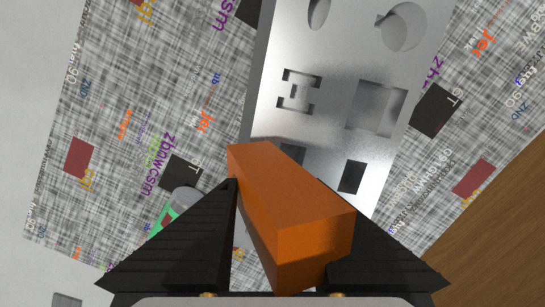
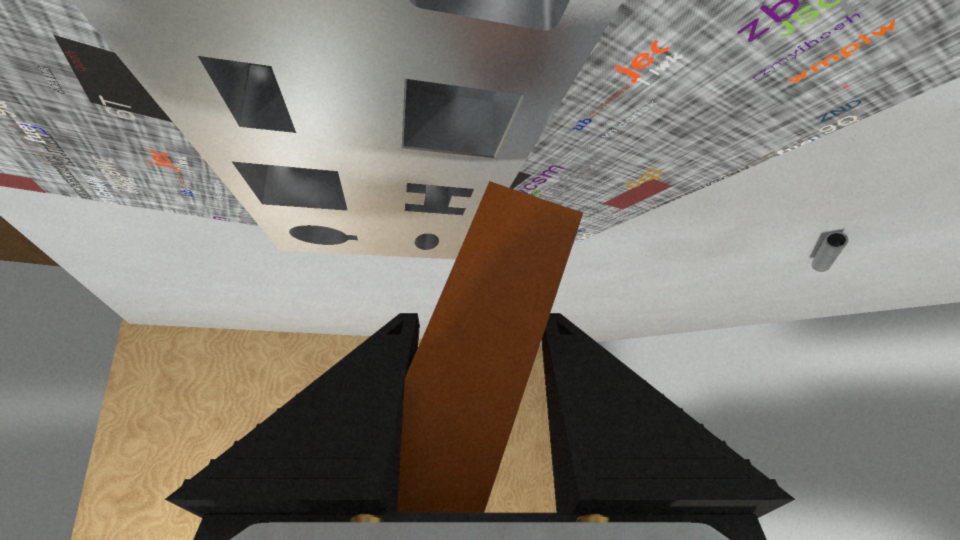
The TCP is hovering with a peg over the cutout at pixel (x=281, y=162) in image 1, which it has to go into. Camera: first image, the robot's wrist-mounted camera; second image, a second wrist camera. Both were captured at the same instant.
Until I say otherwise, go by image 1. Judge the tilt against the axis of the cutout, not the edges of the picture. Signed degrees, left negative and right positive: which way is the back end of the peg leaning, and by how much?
+22°
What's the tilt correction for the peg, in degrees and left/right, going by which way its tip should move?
22° right
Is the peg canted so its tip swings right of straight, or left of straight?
Left
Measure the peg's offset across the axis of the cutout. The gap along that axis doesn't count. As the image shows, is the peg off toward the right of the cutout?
No
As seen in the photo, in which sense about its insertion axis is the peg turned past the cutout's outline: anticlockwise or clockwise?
anticlockwise
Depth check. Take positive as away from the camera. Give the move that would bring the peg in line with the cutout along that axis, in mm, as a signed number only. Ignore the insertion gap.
+7
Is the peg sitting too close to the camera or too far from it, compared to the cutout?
Too close
